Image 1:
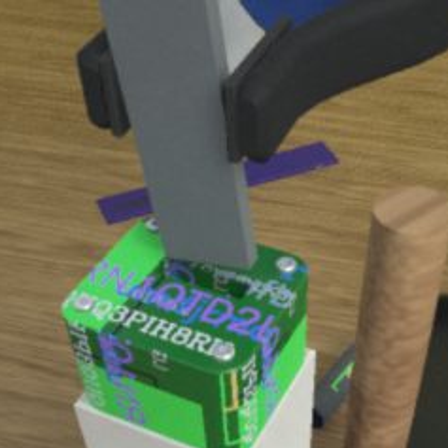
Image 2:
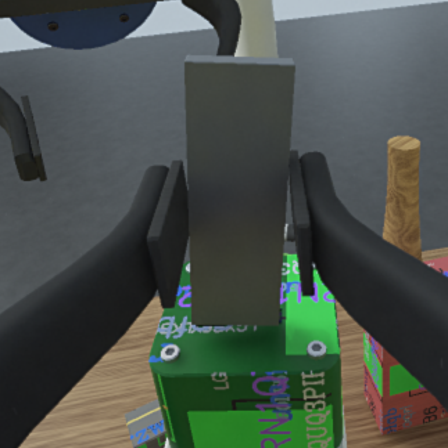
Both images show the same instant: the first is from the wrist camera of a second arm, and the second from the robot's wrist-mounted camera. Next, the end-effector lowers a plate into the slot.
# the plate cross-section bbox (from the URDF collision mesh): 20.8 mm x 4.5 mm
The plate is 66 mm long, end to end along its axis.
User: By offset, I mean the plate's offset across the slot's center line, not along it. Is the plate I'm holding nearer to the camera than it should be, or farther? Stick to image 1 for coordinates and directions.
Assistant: It's farther than it should be.
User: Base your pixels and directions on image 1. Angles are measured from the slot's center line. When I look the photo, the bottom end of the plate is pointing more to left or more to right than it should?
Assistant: right
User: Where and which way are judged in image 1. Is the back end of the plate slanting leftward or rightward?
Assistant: It slants leftward.
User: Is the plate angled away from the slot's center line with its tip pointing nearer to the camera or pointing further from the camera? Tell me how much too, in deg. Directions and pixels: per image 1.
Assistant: 4° nearer
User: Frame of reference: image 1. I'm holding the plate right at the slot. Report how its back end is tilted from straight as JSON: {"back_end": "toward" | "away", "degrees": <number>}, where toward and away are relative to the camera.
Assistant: {"back_end": "away", "degrees": 4}
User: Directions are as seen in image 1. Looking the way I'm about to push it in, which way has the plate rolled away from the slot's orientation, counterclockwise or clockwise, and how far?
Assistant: Counterclockwise, 4°.
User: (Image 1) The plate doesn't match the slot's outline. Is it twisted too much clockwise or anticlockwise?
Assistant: anticlockwise
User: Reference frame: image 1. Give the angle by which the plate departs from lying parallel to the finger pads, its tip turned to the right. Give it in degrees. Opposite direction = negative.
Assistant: 7
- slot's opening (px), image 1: (203, 278)
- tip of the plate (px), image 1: (211, 258)
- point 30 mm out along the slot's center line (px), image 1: (192, 156)
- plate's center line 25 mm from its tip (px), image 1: (189, 152)
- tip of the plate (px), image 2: (235, 318)
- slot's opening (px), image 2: (239, 317)
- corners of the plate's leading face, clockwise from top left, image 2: (193, 311), (277, 312), (278, 326), (191, 325)
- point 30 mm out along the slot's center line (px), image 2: (225, 217)
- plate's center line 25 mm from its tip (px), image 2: (237, 234)
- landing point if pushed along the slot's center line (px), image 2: (237, 328)
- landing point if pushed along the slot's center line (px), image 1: (212, 269)
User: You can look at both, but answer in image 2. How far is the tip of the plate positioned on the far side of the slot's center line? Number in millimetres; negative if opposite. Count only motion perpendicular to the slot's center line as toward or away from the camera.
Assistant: -3.5
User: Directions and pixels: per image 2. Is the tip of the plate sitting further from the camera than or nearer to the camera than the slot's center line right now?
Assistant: nearer
